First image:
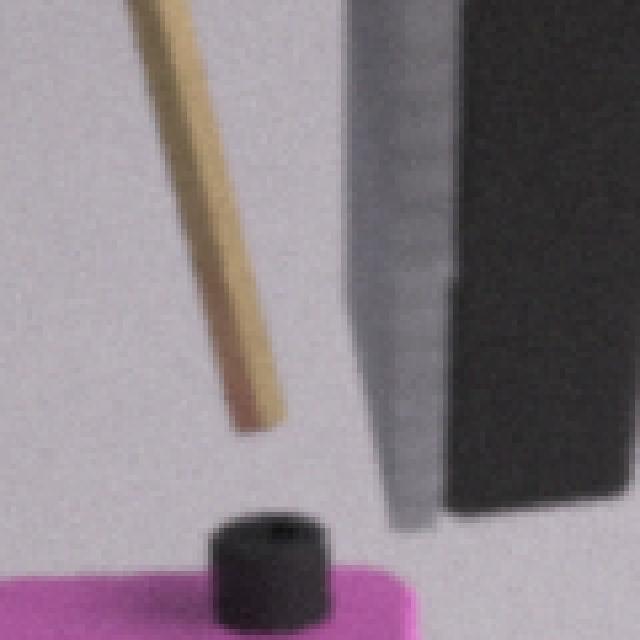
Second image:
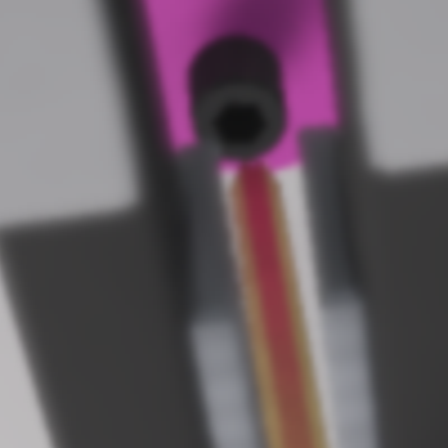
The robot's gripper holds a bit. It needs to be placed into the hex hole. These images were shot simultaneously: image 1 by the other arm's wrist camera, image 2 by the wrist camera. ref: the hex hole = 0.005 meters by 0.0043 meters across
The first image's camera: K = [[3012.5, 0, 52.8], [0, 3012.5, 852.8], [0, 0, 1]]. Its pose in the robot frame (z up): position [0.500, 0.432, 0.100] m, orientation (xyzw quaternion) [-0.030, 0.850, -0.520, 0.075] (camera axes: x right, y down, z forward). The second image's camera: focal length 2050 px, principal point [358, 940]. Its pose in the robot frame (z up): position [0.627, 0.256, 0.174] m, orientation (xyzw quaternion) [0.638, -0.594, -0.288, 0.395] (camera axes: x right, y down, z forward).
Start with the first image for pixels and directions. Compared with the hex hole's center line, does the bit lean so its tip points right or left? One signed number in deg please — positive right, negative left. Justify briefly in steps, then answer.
Tip at [260, 424]
20 mm back along its center line: [190, 141]
If it were straight, that would be at [240, 133]
The difference has a component of 50.0 px left
At about 15.28 px/mm, that's 50.0 / 15.28 = 3.3 mm
Its rear end leans asin(3.3 / 20) = 9° that way, so its tip points right
Final answer: 9

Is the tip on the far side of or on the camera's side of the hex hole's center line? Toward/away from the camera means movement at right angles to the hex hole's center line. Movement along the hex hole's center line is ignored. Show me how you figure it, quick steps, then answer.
The first image: tip at [260, 424], hex hole at [267, 531]
The second image: tip at [254, 183], hex hole at [239, 124]
Let g be the gap along the axis, d the offset away from the first image's camera, and s the offset to the right in the first image
s ≈ 0.0 mm
In the first image it looks 7.3 mm out along the axis: 0.93 g + 0.36 d = 7.3
In the second image it looks 0.6 mm across the axis (right is positive): 1.0 d - 0.09 s = 0.6
Solving: g = 7.6 mm, d = 0.6 mm
Final answer: far side

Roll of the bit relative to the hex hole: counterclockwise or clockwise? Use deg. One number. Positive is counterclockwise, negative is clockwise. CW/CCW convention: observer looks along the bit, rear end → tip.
12
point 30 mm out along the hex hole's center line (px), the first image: [237, 98]
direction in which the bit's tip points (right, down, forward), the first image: [0.26, 0.87, 0.42]
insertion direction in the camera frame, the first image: [0.10, 0.89, 0.45]
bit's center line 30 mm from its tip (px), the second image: [289, 391]
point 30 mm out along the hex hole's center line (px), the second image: [267, 374]
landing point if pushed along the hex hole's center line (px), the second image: [247, 124]
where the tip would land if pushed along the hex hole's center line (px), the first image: [267, 528]

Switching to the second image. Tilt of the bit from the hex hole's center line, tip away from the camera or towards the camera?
away

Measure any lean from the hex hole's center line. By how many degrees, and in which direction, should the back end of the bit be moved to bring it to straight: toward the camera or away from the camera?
9°, away from the camera
